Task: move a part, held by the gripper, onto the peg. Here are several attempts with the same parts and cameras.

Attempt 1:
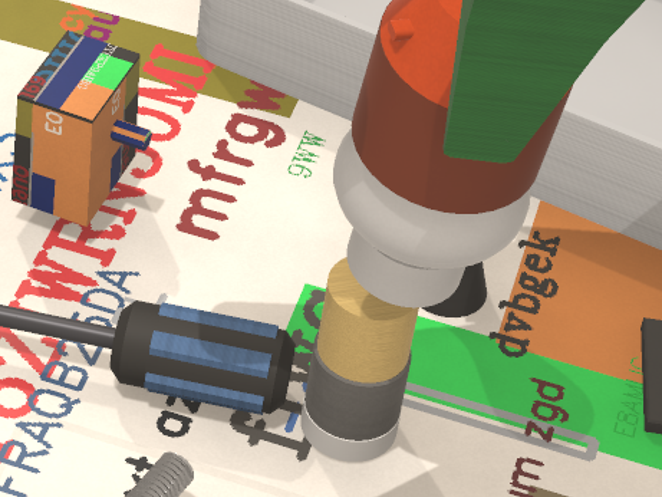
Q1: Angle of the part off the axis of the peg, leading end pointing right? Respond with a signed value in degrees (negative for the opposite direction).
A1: -5
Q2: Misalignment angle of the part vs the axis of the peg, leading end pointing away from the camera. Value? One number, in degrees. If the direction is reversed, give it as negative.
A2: 5
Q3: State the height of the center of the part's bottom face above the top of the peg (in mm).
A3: 8.7 mm

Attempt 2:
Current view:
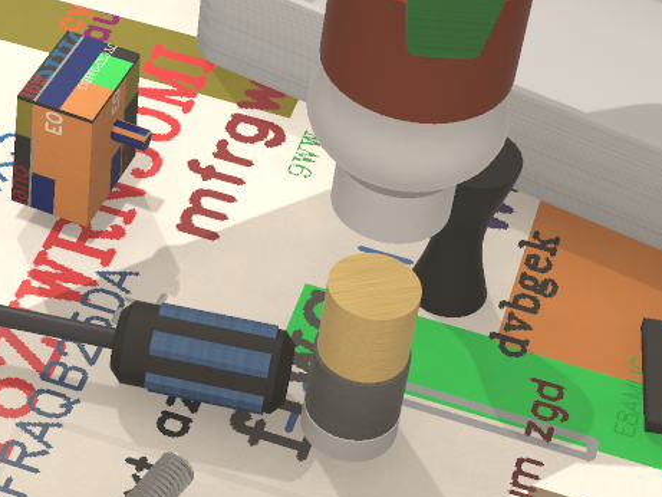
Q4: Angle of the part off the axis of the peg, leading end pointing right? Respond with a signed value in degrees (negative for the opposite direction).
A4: 0
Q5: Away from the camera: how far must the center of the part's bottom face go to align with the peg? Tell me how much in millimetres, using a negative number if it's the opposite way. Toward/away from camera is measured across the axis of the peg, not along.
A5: 0.0
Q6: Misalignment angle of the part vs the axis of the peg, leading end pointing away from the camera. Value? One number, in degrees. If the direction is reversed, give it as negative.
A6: 0
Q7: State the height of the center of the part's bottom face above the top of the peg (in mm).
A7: 27.6 mm

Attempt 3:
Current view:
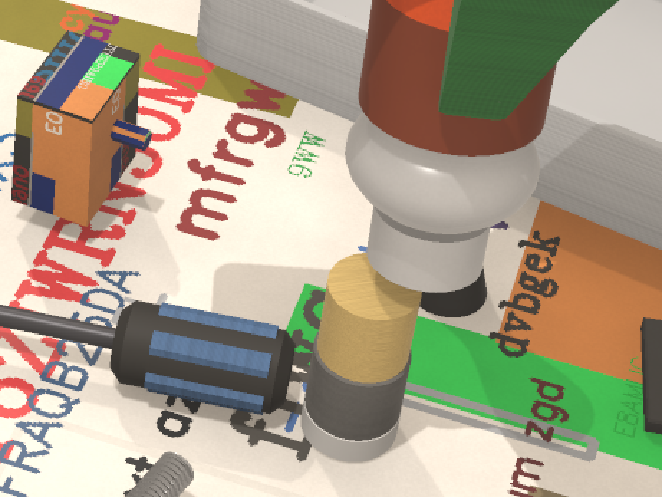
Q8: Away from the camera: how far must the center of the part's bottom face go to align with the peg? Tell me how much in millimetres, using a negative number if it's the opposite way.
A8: -6.8
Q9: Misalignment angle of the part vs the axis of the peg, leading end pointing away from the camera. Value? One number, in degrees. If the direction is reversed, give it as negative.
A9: -9
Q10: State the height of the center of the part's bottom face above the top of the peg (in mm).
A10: 5.6 mm
